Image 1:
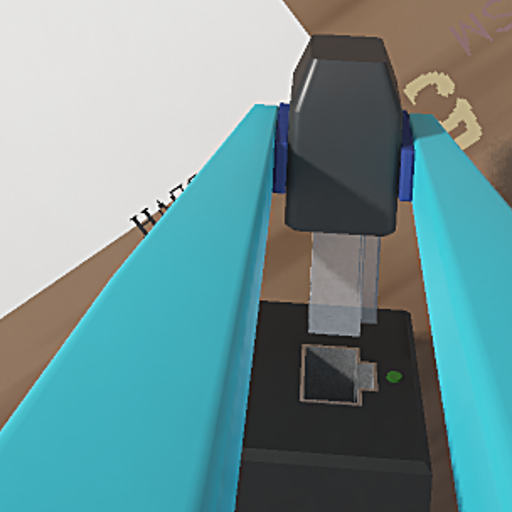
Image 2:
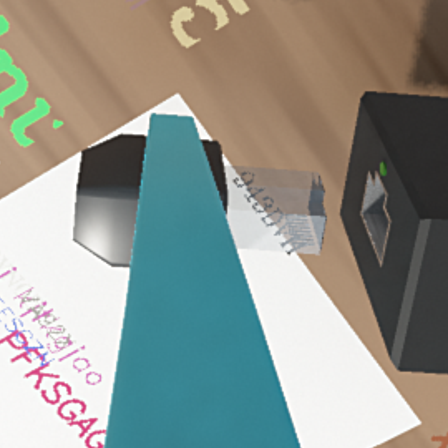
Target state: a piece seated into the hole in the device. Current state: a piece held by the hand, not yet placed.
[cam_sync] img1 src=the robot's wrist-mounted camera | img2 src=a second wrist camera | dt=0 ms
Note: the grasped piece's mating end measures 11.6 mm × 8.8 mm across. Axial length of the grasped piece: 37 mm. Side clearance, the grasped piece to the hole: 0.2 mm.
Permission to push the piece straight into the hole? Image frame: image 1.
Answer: Yes. It's lined up and straight, so slide it straight in.
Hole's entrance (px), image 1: (330, 373)
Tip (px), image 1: (333, 311)
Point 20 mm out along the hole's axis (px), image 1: (337, 235)
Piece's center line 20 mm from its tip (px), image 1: (341, 170)
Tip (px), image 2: (317, 212)
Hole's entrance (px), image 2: (375, 217)
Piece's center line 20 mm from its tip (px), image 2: (187, 202)
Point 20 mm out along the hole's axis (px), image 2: (245, 207)
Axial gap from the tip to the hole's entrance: 9.0 mm
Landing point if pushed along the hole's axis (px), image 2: (374, 216)
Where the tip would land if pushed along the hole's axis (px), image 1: (330, 373)
